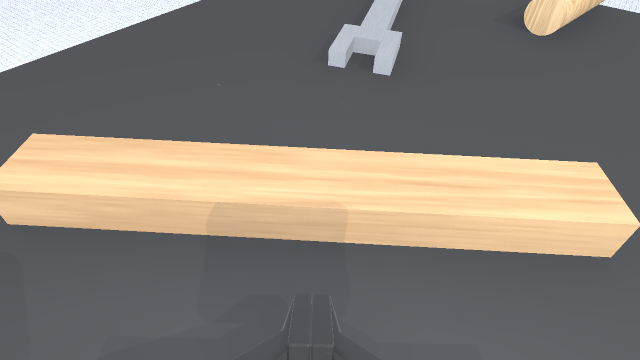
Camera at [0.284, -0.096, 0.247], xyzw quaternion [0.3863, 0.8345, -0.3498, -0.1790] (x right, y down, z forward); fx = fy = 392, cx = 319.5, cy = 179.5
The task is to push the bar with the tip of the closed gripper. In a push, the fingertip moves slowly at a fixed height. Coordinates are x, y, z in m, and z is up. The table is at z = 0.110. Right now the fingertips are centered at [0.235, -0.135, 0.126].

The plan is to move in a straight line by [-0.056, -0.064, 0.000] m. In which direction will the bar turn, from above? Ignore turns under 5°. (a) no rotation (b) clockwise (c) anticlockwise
b

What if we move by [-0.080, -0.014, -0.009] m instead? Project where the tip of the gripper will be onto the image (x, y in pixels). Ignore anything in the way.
[397, 185]

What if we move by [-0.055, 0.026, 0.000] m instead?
[457, 250]

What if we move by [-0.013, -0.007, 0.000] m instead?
[321, 275]

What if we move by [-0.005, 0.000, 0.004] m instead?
[322, 295]

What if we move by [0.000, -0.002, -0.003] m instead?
[307, 314]
